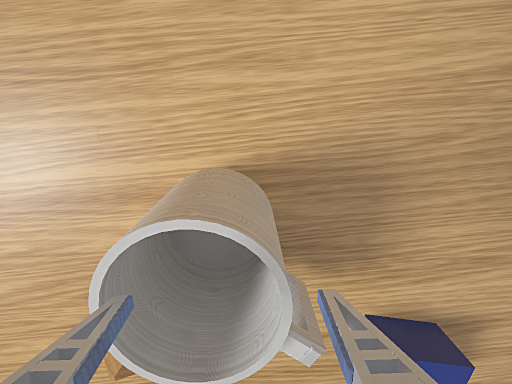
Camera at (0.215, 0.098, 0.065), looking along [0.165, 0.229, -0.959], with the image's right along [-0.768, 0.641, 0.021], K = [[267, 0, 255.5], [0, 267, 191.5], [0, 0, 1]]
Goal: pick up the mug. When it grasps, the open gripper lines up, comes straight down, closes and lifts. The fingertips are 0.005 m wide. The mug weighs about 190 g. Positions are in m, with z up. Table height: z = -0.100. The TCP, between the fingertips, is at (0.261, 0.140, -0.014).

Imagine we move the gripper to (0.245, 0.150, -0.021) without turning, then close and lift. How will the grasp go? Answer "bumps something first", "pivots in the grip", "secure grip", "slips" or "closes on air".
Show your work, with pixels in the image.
Open fingertips: (191, 282) and (363, 277)
Their height above the table: 0.079 m
Way in: clear.
The fingers overlap it by 0.005 m from their tips.
Width at the pads: 0.004 m
Once gripped, the pads press on it head-on.
Weight: about 190 g
Center of mass: (220, 254), 0.031 m horizontally from the middle of where it's gripped
The pads can hold that.
Answer: secure grip

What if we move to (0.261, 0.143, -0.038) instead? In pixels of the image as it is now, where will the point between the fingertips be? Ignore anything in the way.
(234, 266)

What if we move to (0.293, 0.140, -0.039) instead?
(178, 300)

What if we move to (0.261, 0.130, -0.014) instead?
(205, 278)

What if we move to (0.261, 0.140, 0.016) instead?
(214, 382)

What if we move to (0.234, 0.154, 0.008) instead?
(330, 330)

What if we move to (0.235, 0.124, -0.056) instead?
(253, 186)
